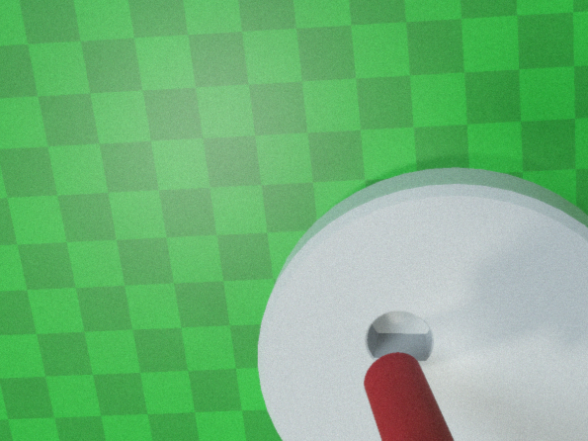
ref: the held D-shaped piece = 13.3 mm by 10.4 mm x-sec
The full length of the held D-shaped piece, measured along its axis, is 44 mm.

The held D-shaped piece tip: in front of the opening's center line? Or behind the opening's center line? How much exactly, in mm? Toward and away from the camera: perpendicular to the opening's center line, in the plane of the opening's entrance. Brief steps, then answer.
Tip at [393, 378], opening at [399, 341]
Gap along the axis ≈ 7.7 mm
Pushed straight in, it lands at [395, 358]
Its miss has a component of 17.0 px away from the viewer
Scale that way ≈ 3.82 px/mm
Offset = 17.0 / 3.82 = 4.5 mm
Final answer: 4.5 mm behind

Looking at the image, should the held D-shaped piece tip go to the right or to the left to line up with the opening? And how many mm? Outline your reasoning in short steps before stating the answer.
Tip at [393, 378], opening at [399, 341]
Gap along the axis ≈ 7.7 mm
Pushed straight in, it lands at [395, 358]
Its miss has a component of 2.5 px to the left
Scale that way ≈ 4.35 px/mm
Offset = 2.5 / 4.35 = 0.6 mm
Final answer: 0.6 mm right

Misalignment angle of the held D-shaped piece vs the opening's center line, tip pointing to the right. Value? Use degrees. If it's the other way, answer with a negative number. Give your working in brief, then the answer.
Tip at [393, 378]
10 mm back along its center line: [404, 407]
If it were straight, that would be at [389, 407]
The difference has a component of 14.3 px to the right
At about 4.77 px/mm, that's 14.3 / 4.77 = 3.0 mm
Its rear end leans asin(3.0 / 10) = 17° that way, so its tip points to the left
Final answer: -17

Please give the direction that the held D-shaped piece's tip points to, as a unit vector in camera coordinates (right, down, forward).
[-0.27, -0.28, 0.92]
